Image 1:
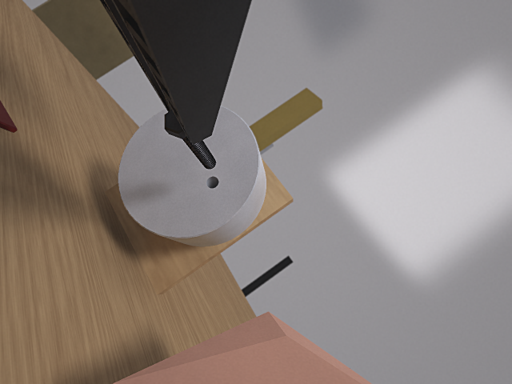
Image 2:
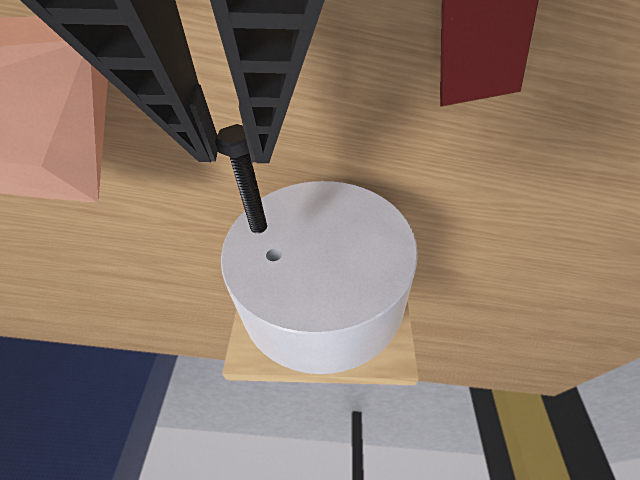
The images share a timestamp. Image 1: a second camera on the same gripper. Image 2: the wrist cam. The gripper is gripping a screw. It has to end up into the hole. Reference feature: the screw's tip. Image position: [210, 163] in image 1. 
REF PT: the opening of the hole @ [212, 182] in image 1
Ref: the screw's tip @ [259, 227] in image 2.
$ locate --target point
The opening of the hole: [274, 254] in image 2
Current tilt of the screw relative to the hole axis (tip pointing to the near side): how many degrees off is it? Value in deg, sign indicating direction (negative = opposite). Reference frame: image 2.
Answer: 0
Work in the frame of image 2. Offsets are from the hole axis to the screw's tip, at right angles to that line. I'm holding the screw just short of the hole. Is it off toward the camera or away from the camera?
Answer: It's off toward the camera.
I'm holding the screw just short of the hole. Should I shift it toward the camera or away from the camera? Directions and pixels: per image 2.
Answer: I should shift it away from the camera.
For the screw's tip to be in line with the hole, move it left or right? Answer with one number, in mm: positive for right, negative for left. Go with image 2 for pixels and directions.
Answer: 2.9
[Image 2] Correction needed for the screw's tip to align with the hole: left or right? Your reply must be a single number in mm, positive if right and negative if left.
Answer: 2.9
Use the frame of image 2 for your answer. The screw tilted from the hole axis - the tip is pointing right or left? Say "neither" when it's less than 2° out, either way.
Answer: neither
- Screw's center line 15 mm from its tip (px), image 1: [199, 148]
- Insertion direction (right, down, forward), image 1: [0.13, 0.30, 0.95]
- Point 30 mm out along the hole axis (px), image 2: [260, 198]
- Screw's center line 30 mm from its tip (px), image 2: [239, 154]
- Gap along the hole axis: 20.9 mm
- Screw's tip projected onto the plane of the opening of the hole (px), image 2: [268, 264]
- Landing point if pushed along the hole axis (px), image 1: [221, 179]
